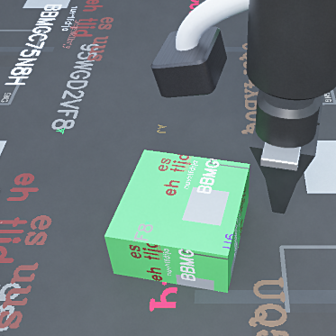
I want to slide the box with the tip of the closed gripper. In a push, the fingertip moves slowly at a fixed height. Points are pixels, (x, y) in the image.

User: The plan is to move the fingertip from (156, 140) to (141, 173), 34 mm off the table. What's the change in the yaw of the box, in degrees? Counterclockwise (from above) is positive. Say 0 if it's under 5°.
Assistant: 15
